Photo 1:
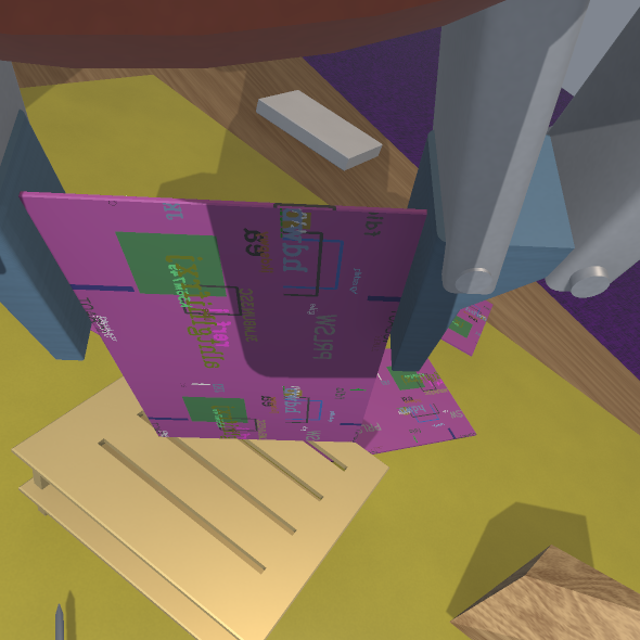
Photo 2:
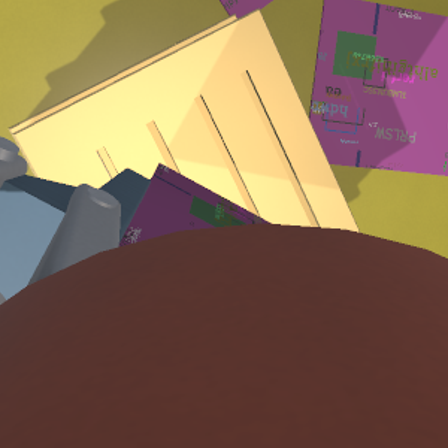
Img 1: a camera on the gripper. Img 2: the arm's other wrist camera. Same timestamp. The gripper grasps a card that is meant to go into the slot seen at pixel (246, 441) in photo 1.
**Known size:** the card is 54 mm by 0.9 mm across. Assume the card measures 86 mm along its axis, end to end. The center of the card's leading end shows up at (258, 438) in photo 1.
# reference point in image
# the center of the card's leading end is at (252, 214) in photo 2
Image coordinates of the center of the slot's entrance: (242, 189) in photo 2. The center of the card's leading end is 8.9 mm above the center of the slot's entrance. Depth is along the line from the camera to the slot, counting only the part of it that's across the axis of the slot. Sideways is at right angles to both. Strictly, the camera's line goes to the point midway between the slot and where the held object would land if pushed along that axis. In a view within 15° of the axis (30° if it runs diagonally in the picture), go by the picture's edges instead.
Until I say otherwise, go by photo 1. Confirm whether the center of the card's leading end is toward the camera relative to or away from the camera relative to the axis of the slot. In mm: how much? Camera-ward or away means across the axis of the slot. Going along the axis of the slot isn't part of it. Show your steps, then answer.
Photo 1: tip at (258, 438), slot at (246, 441)
Photo 2: tip at (252, 214), slot at (242, 189)
Let g be the gap along the axis, d the offset away from photo 1's camera, and s the offset to the right in photo 1
s ≈ 2.9 mm
In photo 1 it looks 2.0 mm out along the axis: 0.61 g + 0.79 d - 0.01 s = 2.0
In photo 2 it looks 4.9 mm across the axis (down is positive): -0.95 d + 0.32 s = 4.9
Solving: g = 8.7 mm, d = -4.2 mm
Answer: 4.2 mm toward

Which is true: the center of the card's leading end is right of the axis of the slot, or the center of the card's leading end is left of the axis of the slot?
right

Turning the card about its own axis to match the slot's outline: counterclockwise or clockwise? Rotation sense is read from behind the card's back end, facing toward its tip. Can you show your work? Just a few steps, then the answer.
Across its tip, its midline runs from (164, 435) to (350, 441)
Matched to the slot, that would run from (187, 387) to (333, 492)
So it's rolled about 35° counterclockwise
Answer: clockwise

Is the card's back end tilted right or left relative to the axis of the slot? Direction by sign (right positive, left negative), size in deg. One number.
-11

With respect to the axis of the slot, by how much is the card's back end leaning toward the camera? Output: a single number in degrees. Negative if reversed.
19

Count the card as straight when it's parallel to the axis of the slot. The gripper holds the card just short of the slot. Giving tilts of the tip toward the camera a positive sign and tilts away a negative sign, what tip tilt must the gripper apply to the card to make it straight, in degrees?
+19°
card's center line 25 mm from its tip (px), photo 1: (252, 399)
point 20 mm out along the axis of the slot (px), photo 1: (261, 398)
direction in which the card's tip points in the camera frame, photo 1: [-0.05, 0.40, 0.91]
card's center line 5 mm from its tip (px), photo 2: (252, 220)
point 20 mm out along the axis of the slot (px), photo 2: (271, 201)
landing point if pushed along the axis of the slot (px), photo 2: (240, 208)
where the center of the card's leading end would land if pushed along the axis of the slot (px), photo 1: (251, 456)

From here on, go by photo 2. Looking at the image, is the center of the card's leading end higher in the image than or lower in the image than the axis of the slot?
lower

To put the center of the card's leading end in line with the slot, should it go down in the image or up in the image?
up

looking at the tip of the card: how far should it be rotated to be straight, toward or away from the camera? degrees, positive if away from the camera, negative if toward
-16°
